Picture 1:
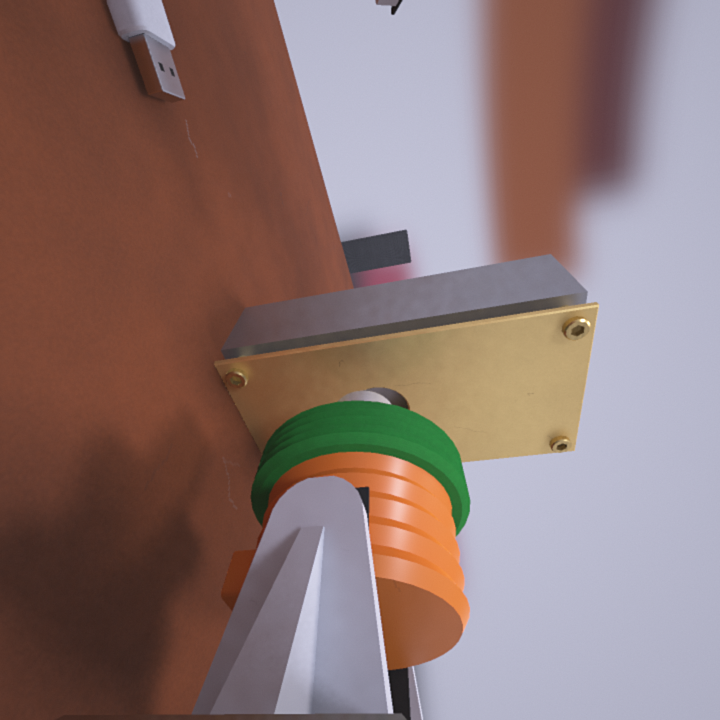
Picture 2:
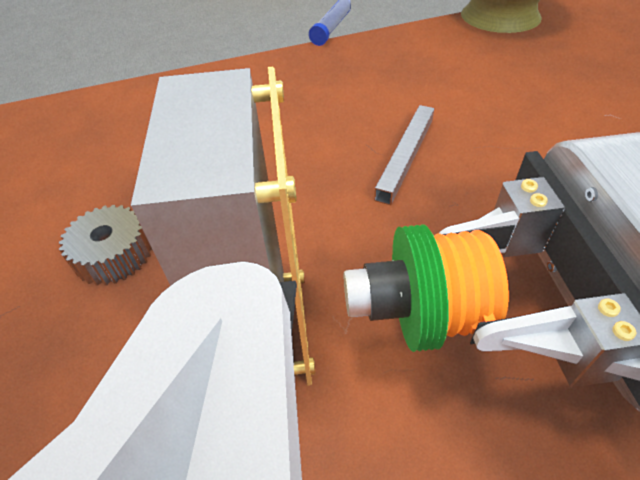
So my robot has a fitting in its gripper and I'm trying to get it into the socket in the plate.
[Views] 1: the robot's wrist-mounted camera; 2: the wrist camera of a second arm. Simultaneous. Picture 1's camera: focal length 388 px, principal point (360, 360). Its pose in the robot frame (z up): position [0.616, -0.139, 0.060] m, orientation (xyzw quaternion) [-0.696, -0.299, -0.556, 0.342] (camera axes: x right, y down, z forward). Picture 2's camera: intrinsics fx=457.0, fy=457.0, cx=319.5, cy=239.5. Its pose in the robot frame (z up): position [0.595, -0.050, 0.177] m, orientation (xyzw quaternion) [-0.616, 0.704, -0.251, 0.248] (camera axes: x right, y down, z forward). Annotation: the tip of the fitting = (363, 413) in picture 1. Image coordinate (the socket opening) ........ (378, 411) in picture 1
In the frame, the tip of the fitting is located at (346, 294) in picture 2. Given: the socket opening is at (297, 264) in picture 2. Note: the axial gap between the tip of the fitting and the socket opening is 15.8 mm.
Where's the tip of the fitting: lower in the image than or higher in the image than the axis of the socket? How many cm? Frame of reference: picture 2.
Lower, 1.25 cm
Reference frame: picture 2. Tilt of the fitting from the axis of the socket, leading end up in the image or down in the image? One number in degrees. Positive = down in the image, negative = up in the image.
-1
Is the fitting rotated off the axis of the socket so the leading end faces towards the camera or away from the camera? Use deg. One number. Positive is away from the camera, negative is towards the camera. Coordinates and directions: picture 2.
1
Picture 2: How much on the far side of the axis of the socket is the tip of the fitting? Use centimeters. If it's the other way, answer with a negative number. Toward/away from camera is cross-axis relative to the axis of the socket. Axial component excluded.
-0.74
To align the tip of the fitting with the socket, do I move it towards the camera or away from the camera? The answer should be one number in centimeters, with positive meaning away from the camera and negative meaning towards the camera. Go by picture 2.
0.74
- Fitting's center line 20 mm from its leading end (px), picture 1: (361, 474)
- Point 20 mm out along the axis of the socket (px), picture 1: (379, 461)
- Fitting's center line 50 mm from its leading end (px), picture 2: (486, 280)
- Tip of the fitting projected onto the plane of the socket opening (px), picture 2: (301, 299)
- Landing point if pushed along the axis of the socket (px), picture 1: (365, 376)
